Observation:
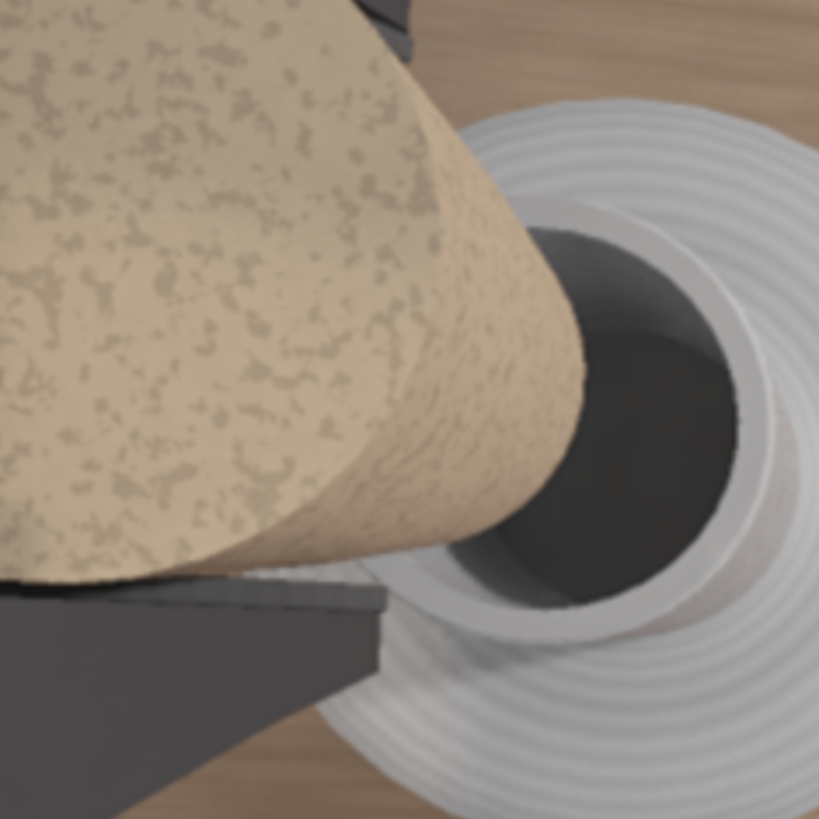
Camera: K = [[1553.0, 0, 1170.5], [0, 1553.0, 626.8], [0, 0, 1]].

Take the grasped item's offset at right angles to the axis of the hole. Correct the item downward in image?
Yes
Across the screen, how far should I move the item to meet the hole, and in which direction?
7.8 mm to the right
